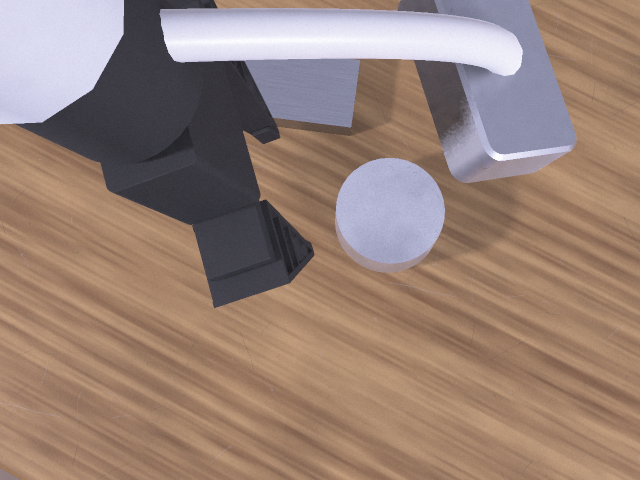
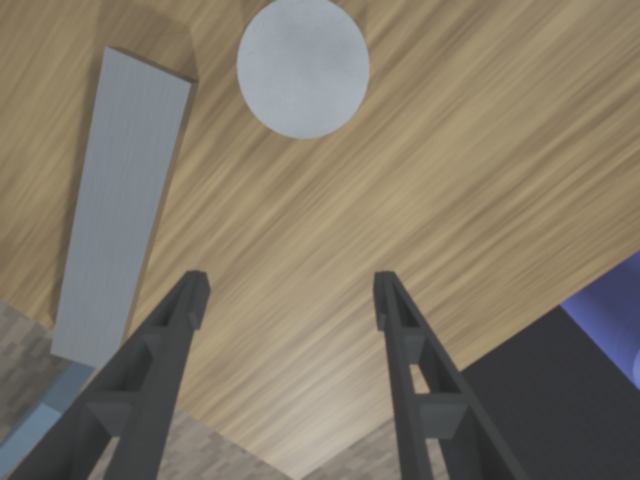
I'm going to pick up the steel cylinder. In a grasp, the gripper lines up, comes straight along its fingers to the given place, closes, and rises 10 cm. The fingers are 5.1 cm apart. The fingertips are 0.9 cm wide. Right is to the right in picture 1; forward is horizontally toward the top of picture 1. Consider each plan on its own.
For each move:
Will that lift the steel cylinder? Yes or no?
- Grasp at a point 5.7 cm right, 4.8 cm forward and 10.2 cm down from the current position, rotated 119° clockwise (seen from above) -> No
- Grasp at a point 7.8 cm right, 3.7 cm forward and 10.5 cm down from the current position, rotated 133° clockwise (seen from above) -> No
